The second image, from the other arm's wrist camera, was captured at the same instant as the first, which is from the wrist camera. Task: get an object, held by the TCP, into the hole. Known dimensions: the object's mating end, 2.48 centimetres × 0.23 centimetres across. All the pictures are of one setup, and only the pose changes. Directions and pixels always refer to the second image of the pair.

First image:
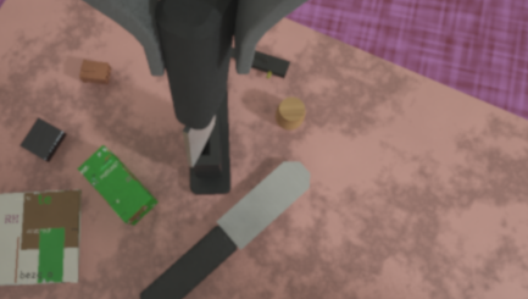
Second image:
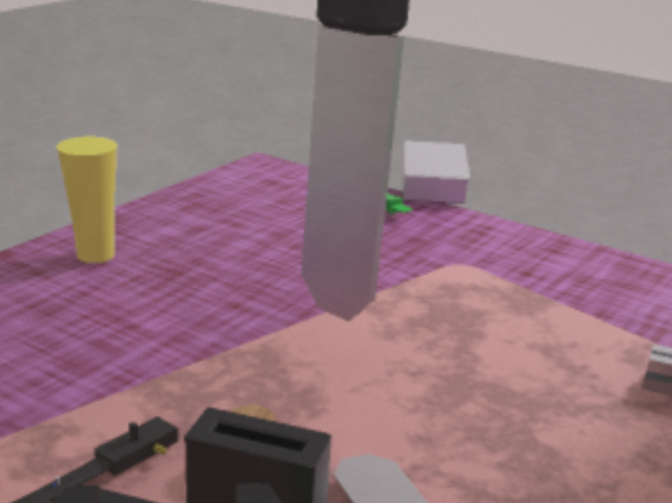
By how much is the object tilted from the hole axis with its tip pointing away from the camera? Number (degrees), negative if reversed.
-4
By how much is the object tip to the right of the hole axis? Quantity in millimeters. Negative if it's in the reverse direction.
20
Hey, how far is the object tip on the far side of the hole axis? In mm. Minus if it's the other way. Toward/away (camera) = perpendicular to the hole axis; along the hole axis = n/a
-5

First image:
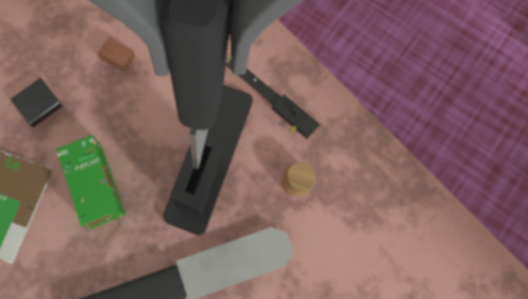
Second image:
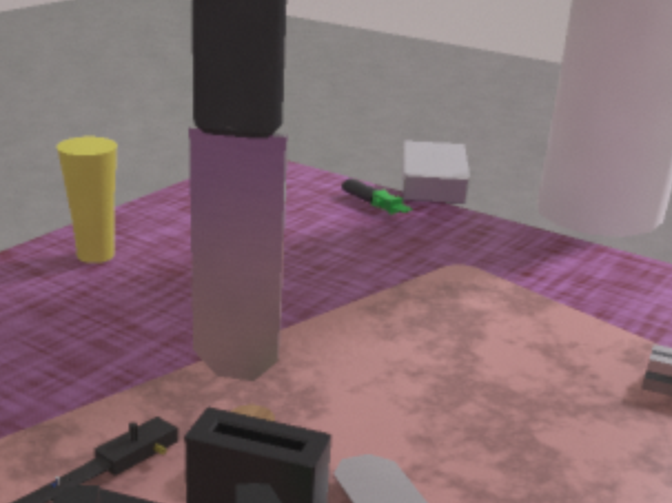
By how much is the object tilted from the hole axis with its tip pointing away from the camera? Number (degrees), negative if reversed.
0
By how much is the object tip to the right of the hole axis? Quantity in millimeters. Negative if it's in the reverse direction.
-7
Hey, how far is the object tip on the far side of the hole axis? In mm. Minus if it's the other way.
2

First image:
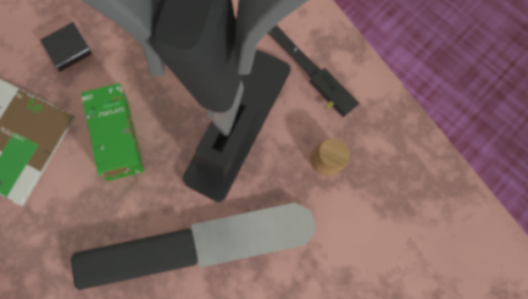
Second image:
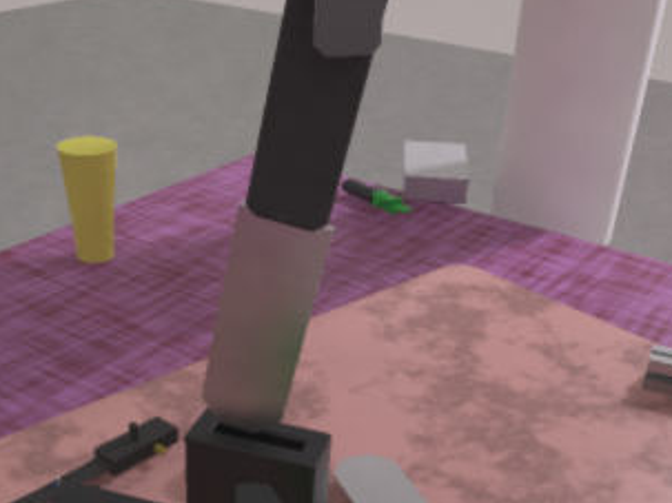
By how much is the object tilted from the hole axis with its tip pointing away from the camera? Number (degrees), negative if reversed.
7
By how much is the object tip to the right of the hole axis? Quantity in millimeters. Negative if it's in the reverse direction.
-6
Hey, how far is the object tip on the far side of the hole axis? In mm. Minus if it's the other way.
2
